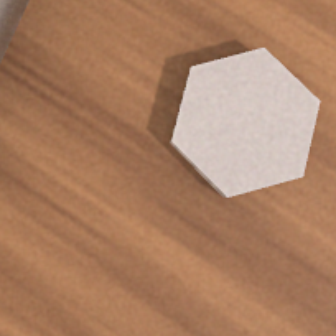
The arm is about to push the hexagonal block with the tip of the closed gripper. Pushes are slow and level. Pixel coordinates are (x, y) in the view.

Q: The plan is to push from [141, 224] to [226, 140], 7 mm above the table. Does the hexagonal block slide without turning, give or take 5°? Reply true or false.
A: true
